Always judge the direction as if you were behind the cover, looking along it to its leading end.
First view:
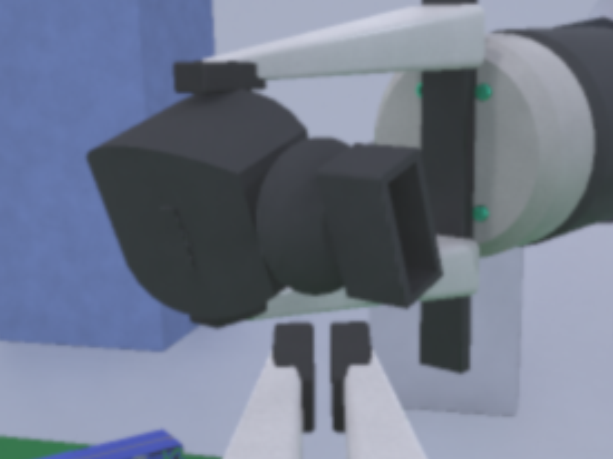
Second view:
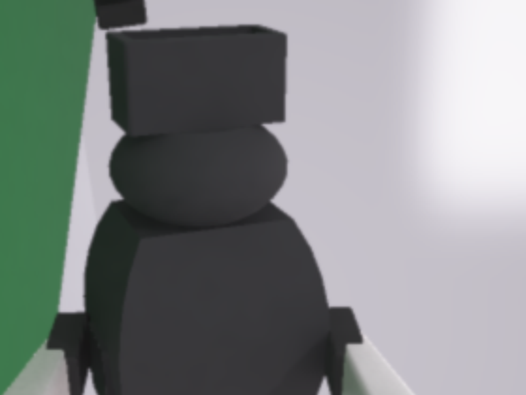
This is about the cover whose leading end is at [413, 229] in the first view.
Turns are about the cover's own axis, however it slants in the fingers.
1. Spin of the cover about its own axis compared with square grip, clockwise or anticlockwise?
clockwise
